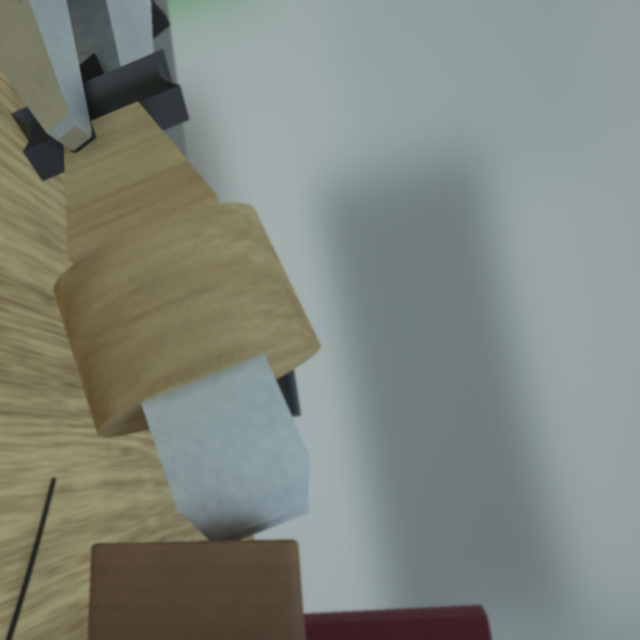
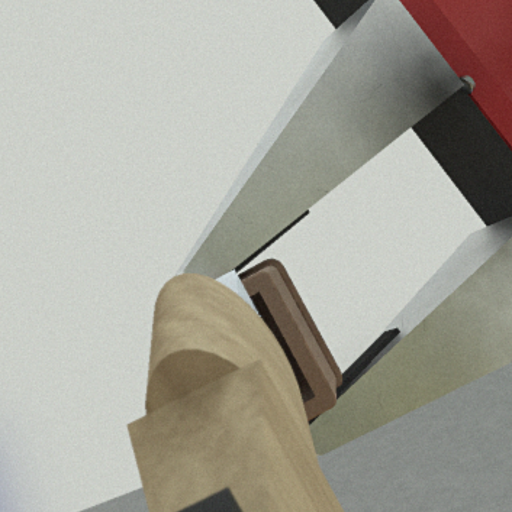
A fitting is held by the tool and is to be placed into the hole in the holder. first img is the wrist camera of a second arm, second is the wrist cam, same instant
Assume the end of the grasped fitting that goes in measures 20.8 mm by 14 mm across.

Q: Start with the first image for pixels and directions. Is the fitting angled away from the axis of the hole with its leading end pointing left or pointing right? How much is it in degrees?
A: 19° right
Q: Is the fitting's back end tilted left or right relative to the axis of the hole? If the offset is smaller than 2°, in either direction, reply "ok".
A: Left
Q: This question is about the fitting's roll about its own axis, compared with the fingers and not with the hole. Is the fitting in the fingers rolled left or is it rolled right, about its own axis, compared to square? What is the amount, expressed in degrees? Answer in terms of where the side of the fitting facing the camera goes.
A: 21° right
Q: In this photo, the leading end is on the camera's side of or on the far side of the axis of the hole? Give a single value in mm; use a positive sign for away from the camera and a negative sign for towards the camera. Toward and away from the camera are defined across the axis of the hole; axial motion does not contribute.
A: 0
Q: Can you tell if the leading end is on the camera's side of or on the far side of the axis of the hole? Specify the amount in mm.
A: 0 mm
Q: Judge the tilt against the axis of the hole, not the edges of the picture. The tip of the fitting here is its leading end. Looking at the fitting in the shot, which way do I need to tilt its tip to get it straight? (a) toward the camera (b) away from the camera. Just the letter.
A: b
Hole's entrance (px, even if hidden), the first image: [201, 546]
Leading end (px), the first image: [262, 527]
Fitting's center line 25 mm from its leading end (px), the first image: [205, 381]
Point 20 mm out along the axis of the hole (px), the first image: [198, 417]
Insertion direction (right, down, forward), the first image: [0.01, 0.93, -0.38]
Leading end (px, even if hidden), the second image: [225, 321]
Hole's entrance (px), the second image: [251, 362]
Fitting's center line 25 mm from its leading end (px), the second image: [231, 382]
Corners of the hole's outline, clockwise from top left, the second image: [188, 329], [259, 291], [315, 396], [243, 435]
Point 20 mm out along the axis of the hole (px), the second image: [241, 380]
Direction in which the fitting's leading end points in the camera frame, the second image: [-0.05, -0.20, 0.98]
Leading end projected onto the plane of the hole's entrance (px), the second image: [226, 320]
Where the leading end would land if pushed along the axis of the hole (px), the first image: [263, 545]
